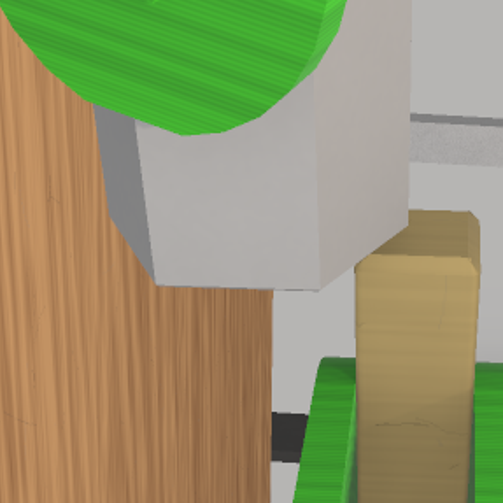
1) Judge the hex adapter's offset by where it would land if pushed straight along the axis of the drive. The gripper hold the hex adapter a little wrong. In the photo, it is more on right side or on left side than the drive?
Left side

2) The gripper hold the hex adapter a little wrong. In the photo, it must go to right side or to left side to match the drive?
Right side
